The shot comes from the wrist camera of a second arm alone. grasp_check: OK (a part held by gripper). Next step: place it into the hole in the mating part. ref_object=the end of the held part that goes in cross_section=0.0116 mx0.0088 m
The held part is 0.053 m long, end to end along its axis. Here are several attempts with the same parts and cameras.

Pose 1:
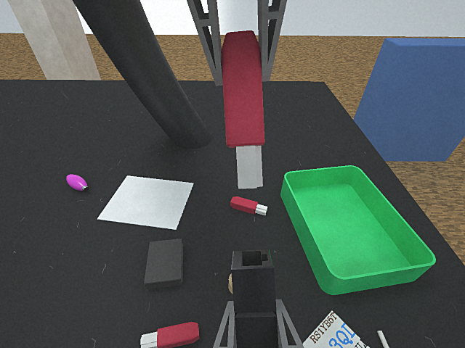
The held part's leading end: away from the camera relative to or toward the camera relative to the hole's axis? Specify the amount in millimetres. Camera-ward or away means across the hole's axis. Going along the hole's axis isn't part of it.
3.4 mm away

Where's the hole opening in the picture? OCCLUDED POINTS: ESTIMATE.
(251, 257)

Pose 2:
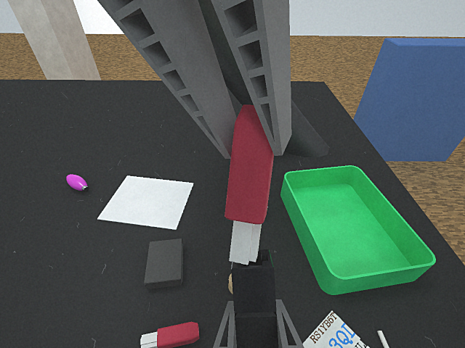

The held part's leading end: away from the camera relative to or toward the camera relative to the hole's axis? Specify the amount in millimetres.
0.8 mm toward

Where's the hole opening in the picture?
(251, 257)

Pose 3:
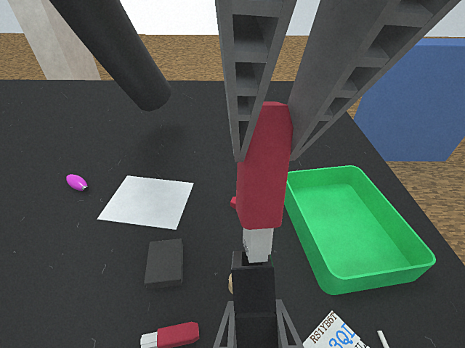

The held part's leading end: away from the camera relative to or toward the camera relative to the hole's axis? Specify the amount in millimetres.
0.9 mm away

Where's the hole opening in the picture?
(251, 257)

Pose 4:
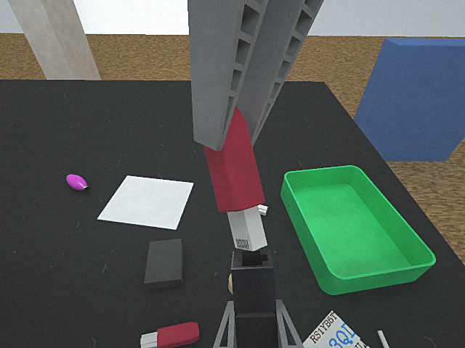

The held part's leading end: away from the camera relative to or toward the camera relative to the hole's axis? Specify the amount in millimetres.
2.0 mm away

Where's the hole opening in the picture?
(251, 257)

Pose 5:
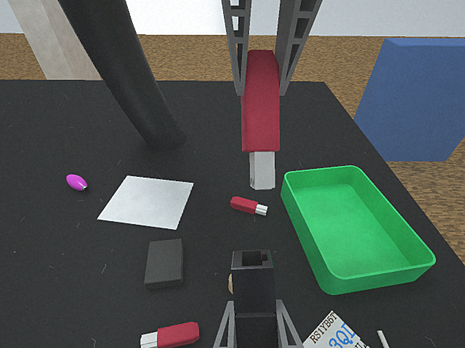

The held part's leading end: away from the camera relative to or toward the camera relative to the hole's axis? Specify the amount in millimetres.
14.1 mm away

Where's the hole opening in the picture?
(251, 257)
